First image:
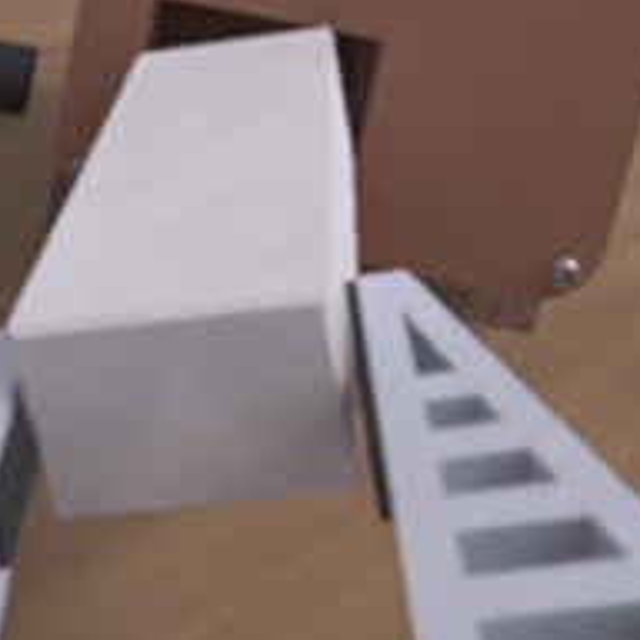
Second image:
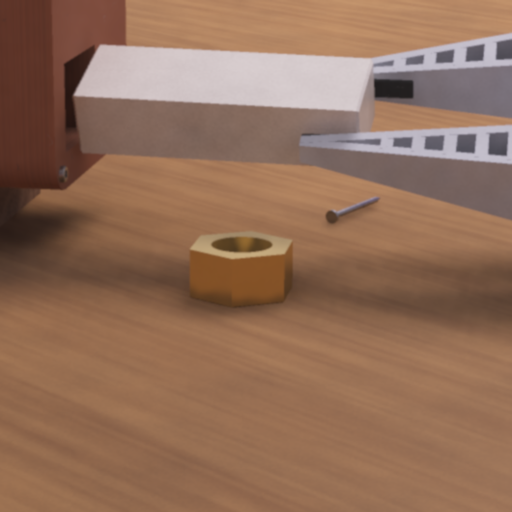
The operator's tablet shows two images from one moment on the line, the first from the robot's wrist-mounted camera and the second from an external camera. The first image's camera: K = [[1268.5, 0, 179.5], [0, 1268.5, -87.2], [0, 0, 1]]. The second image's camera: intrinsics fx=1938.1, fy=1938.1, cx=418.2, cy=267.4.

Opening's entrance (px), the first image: (252, 96)
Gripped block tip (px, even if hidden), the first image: (245, 100)
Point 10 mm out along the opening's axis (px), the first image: (251, 120)
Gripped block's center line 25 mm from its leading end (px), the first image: (232, 164)
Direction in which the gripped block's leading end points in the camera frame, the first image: [0.11, -0.19, 0.98]
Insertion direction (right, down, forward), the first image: [0.08, -0.19, 0.98]
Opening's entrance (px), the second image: (80, 97)
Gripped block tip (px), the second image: (88, 98)
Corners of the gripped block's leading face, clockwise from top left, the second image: (97, 48), (104, 99), (80, 149), (72, 96)
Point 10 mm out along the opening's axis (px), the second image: (114, 98)
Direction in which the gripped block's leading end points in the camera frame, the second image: [-0.99, -0.06, 0.11]
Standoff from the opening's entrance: 0.0027 m
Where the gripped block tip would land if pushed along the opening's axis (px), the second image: (79, 97)
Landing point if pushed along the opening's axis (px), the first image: (245, 95)

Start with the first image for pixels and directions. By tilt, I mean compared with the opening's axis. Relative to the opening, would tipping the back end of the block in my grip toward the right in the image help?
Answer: Yes

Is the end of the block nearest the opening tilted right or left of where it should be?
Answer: right

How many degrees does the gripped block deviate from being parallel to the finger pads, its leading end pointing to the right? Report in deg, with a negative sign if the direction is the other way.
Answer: +3

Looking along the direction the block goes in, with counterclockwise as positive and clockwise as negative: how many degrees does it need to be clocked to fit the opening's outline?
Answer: -21°

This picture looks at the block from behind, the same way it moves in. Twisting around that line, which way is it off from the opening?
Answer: Counterclockwise.

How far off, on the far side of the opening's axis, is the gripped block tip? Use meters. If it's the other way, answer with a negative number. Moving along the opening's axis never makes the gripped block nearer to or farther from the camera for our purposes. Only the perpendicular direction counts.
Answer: -0.0002
